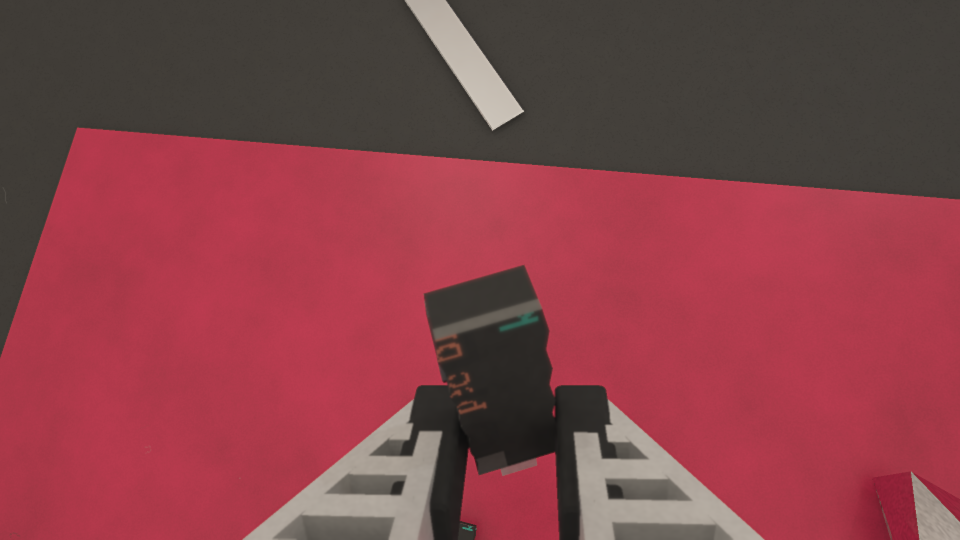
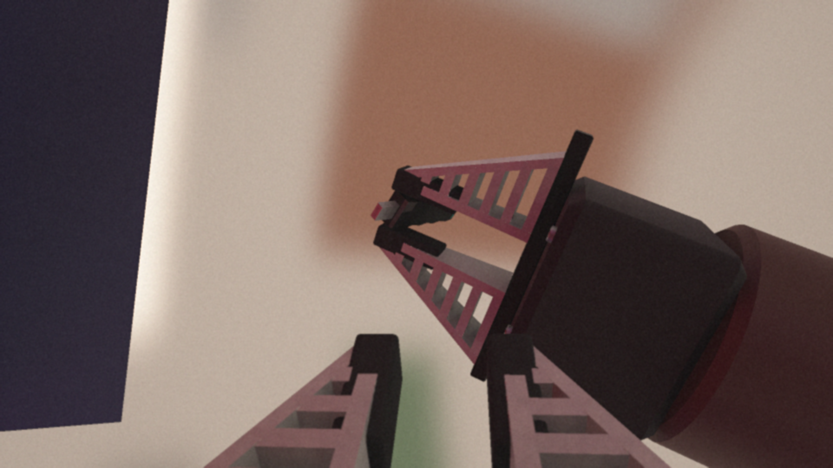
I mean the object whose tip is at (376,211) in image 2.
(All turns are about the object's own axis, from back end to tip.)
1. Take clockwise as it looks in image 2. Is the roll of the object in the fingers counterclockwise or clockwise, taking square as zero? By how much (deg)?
Clockwise, 17°

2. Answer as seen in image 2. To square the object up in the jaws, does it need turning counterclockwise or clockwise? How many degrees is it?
Counterclockwise, 17°
